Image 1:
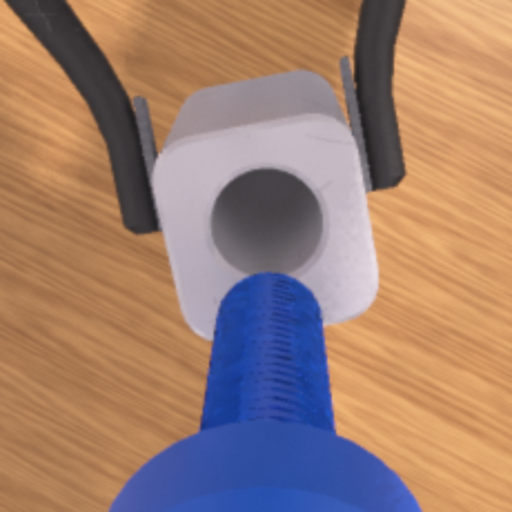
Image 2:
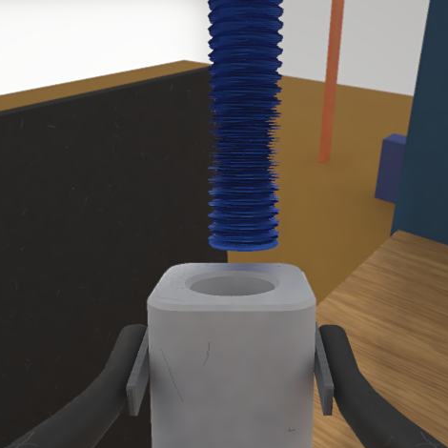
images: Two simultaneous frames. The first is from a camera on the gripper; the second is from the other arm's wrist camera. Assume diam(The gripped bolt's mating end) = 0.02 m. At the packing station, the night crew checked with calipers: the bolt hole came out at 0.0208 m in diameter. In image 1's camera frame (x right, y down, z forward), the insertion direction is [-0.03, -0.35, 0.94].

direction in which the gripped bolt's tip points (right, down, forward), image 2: [-0.01, 0.99, 0.16]
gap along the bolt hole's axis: 6 mm
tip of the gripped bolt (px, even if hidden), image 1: (269, 321)
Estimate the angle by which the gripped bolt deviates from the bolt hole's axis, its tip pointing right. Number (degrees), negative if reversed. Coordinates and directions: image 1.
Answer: +1
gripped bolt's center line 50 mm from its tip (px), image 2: (245, 55)
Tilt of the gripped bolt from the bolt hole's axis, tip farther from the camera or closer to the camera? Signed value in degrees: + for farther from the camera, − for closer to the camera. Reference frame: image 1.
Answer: 0
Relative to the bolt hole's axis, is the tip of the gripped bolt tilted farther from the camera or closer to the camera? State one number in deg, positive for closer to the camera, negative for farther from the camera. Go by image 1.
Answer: 0
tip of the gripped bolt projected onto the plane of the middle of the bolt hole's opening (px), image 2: (243, 266)
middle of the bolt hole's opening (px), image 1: (266, 225)
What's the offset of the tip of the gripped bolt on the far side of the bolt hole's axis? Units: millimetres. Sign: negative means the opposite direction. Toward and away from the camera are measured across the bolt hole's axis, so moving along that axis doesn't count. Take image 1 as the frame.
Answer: +17
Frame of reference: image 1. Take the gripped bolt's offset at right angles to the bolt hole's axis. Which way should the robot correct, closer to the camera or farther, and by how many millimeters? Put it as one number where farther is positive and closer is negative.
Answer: -17 mm
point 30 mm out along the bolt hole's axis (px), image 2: (232, 158)
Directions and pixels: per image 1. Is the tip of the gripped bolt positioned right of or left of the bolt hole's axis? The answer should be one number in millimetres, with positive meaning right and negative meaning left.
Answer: 0
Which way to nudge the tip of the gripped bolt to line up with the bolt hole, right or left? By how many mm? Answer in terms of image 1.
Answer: 0 mm
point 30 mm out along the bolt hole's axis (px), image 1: (267, 270)
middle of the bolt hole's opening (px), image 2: (232, 282)
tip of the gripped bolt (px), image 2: (243, 244)
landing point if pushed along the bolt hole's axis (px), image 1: (269, 311)
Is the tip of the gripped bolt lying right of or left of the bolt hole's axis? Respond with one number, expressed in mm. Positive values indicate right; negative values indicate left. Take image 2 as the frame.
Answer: +3
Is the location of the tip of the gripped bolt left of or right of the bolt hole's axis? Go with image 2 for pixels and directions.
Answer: right
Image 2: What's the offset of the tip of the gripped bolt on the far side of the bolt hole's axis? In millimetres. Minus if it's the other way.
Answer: +16
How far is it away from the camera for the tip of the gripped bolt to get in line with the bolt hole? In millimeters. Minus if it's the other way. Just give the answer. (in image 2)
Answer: -16
